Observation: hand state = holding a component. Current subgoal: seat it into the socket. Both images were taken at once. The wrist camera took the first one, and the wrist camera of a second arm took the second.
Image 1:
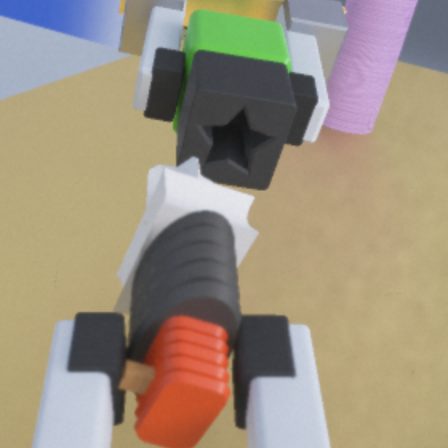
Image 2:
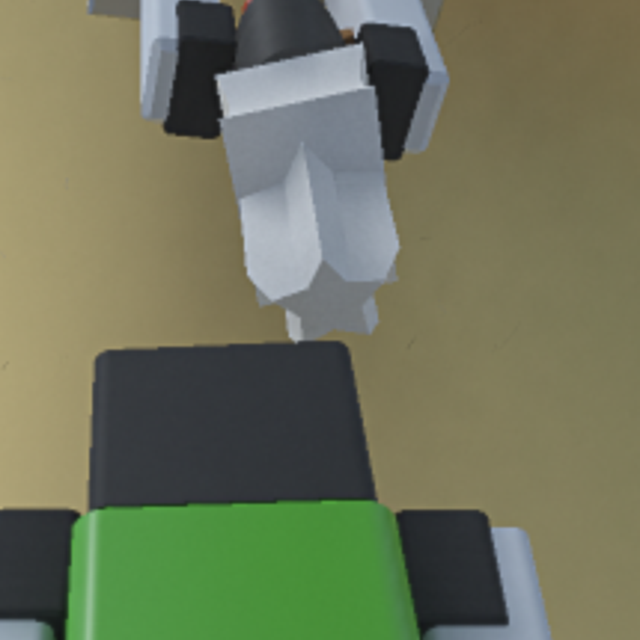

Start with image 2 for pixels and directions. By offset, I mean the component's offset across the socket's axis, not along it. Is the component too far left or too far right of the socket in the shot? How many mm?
Right, 17.3 mm
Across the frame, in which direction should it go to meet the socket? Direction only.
left
